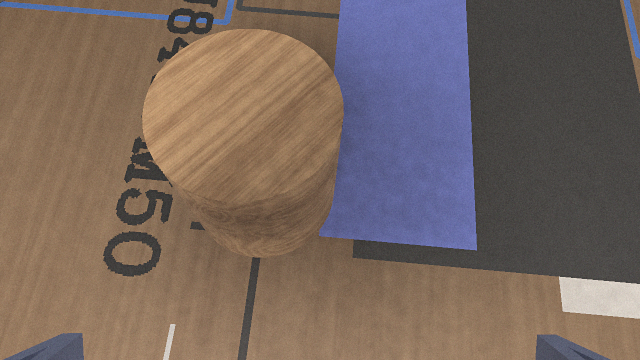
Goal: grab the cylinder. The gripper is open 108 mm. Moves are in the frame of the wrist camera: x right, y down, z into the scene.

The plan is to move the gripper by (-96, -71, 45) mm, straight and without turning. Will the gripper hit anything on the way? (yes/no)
yes
